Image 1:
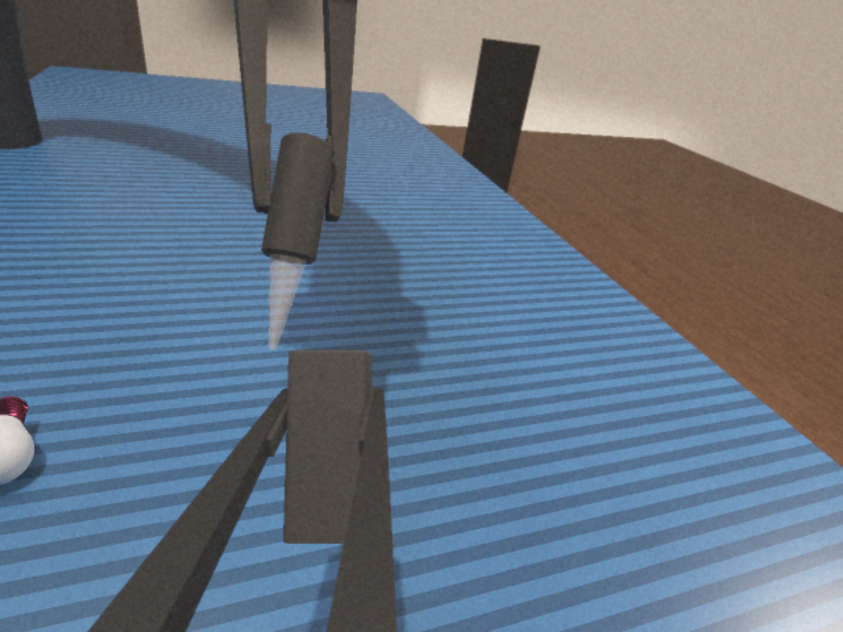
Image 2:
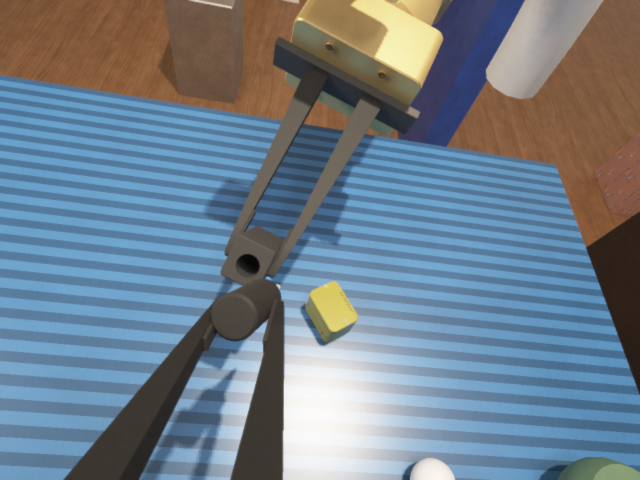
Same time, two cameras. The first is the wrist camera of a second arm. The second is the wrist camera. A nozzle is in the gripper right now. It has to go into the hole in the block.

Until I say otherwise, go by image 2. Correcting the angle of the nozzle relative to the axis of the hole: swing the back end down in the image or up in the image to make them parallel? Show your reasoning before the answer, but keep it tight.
Tip at (278, 286)
50 mm back along its center line: (246, 308)
If it were straight, that would be at (263, 320)
The difference has a component of 11.1 px up in the image
At about 2.65 px/mm, that's 11.1 / 2.65 = 4.2 mm
Its back end leans asin(4.2 / 50) = 5° that way, so its tip points down in the image
Answer: Down

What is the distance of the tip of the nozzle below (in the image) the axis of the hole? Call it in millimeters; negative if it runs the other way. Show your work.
Tip at (278, 286), hole at (247, 265)
Gap along the axis ≈ 0.8 mm
Pushed straight in, it lands at (278, 286)
Its miss has a component of 20.5 px down in the image
Scale that way ≈ 1.99 px/mm
Offset = 20.5 / 1.99 = 10.3 mm
Answer: 10.3

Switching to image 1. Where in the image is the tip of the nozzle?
(272, 349)

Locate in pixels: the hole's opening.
(331, 351)

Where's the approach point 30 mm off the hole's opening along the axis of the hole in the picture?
(333, 250)

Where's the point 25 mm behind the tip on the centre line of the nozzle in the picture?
(286, 267)

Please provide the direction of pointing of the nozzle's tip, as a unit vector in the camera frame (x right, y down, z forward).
[-0.15, 0.98, -0.09]

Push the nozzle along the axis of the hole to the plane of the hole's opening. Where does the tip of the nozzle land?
(272, 352)

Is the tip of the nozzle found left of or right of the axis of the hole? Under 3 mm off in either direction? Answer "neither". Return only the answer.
Left

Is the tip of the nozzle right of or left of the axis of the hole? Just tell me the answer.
Left

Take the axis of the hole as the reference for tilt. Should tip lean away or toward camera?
toward

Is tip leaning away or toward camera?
away
